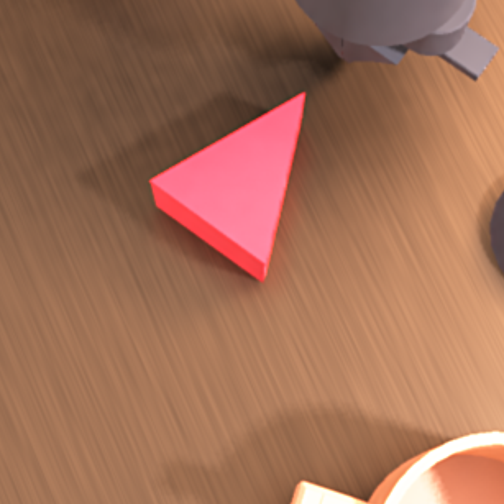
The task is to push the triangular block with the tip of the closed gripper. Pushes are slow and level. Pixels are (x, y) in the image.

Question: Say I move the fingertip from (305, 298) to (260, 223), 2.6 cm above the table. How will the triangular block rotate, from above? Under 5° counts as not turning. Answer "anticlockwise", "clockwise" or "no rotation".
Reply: clockwise
